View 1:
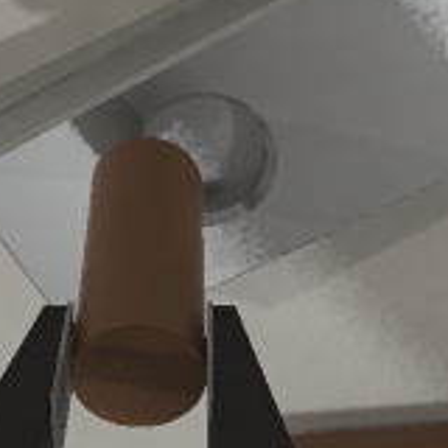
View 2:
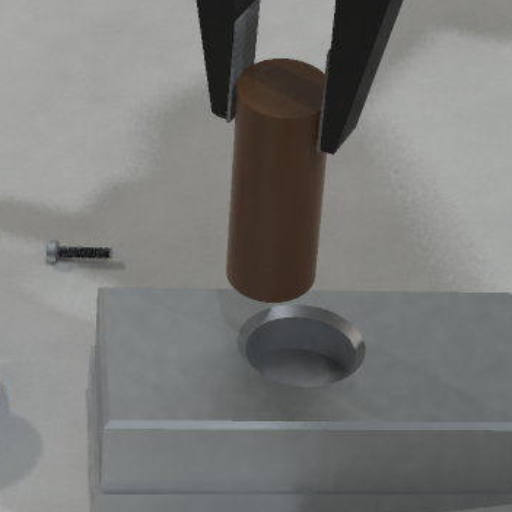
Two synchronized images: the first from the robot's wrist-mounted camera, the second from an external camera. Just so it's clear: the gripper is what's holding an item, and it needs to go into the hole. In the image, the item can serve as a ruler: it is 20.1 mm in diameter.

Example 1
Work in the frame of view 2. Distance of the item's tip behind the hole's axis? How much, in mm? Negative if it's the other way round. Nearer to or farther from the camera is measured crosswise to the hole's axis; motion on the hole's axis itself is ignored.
+6.1
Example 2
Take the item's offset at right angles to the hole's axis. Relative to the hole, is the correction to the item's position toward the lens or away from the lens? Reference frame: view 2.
Toward the lens
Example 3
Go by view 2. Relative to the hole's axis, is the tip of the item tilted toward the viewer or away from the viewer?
Away
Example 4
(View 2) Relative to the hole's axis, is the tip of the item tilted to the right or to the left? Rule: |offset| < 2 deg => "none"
none
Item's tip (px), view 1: (147, 184)
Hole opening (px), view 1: (203, 161)
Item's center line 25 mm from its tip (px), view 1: (143, 266)
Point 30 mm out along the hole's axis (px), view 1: (202, 238)
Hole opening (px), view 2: (301, 344)
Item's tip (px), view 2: (270, 271)
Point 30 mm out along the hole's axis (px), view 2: (313, 238)
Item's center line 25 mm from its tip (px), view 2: (277, 186)
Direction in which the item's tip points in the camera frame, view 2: [-0.10, 0.72, 0.69]
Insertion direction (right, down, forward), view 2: [-0.12, 0.77, 0.62]
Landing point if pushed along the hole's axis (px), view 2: (265, 324)
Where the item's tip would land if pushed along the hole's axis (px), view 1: (150, 149)
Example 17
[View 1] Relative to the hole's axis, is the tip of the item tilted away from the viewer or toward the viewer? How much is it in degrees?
5 deg toward
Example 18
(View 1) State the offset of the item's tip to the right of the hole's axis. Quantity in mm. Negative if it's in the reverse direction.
-10.3
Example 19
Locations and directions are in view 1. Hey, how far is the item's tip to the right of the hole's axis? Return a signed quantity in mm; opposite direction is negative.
-10.3
